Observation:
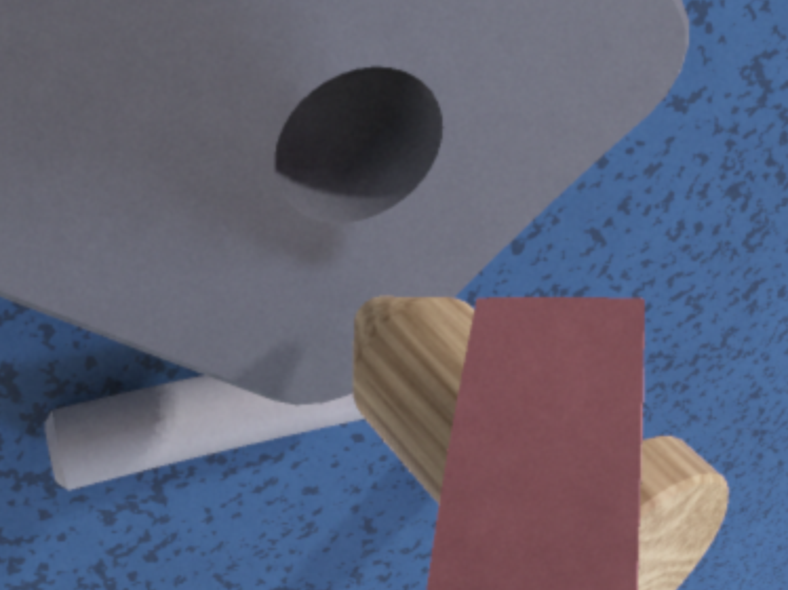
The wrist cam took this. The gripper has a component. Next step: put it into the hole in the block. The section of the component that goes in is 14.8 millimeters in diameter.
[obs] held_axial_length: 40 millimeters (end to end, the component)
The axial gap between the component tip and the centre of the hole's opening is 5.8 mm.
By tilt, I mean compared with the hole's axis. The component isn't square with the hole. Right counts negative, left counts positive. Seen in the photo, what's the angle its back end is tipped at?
-10°
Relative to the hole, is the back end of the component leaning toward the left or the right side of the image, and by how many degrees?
Toward the right side, 10 degrees
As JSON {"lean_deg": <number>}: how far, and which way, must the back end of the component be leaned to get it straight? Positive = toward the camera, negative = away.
{"lean_deg": 2}
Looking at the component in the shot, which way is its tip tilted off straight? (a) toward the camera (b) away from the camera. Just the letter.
a
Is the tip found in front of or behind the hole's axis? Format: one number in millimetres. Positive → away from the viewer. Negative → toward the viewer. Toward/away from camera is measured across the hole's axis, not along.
14.7
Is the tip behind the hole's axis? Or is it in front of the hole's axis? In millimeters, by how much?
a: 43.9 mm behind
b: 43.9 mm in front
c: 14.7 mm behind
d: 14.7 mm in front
c
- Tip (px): (373, 315)
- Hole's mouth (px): (360, 148)
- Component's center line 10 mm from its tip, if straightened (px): (409, 378)
